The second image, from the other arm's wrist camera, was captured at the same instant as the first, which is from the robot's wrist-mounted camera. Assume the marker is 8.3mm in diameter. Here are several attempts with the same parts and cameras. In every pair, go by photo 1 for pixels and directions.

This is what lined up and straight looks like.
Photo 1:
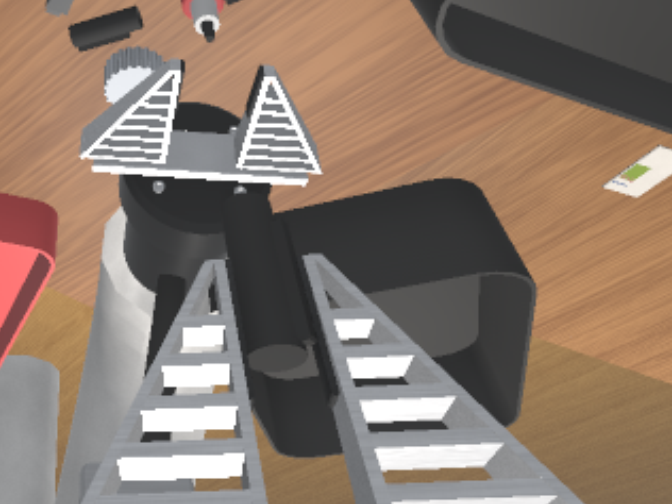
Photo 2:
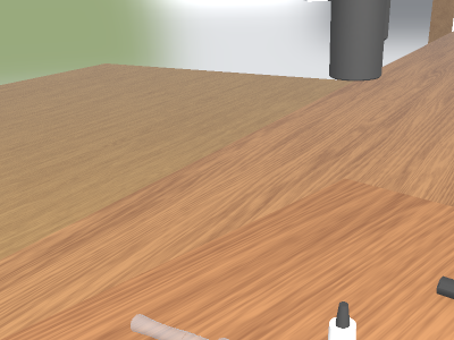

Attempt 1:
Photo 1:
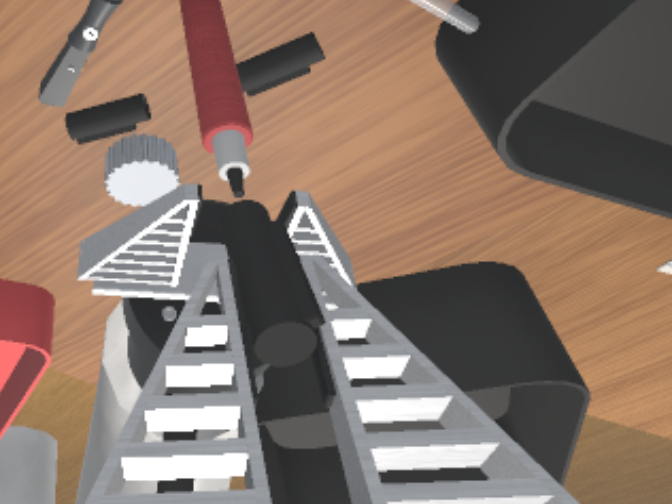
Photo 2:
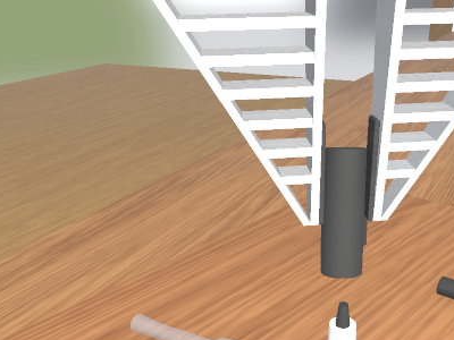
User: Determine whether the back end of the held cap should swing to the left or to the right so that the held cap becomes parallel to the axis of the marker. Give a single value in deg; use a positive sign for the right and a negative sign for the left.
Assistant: -5
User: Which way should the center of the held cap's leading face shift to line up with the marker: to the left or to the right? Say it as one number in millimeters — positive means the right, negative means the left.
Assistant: 0
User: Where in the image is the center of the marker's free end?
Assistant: [238, 194]
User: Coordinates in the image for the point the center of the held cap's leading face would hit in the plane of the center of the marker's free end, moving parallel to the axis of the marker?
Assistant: [237, 188]

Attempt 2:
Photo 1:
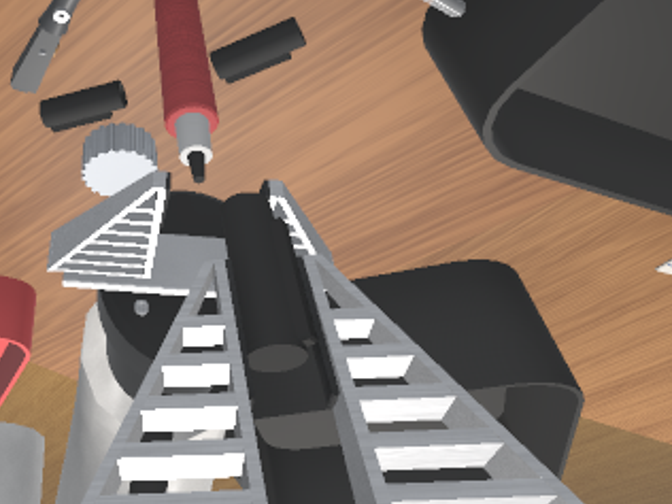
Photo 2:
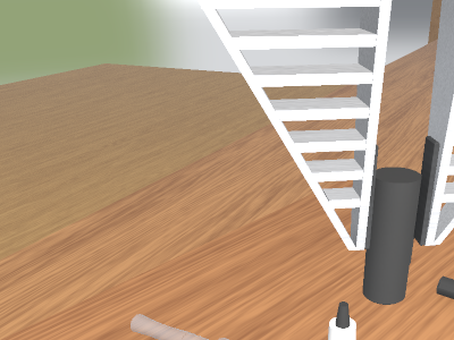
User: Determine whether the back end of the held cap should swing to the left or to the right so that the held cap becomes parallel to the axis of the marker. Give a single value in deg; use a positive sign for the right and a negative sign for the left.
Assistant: -1
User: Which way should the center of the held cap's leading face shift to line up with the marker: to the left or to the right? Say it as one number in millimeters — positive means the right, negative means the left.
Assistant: -9
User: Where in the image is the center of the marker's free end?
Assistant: [199, 179]
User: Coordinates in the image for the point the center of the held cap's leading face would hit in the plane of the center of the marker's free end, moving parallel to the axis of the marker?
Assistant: [241, 188]
